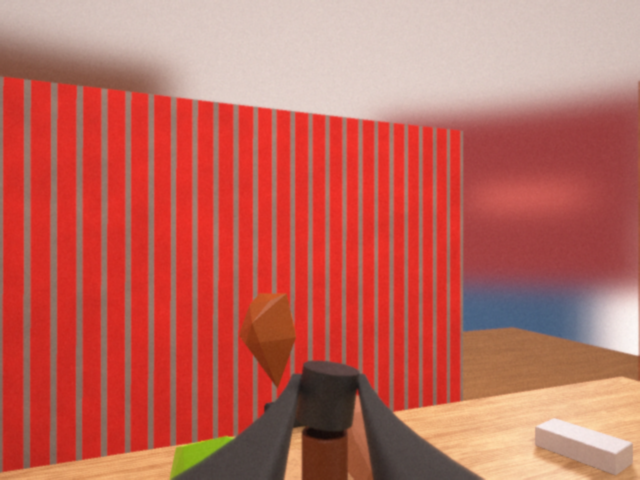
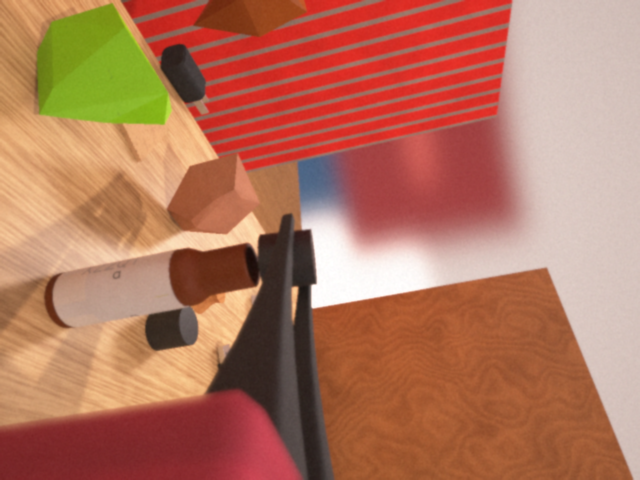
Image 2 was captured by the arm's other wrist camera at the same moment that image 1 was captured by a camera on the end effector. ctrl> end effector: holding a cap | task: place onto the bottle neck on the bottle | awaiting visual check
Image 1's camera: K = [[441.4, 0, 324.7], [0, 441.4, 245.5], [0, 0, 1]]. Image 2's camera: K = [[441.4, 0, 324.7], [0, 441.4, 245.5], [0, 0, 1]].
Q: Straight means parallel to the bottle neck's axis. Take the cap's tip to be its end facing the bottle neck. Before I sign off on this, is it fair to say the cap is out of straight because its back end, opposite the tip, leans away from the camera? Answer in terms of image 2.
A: Yes
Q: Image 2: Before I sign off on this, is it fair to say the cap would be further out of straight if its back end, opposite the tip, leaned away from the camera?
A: Yes
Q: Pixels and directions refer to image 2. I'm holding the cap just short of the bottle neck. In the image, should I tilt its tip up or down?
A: Down
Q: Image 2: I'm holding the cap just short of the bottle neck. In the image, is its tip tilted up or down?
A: Up
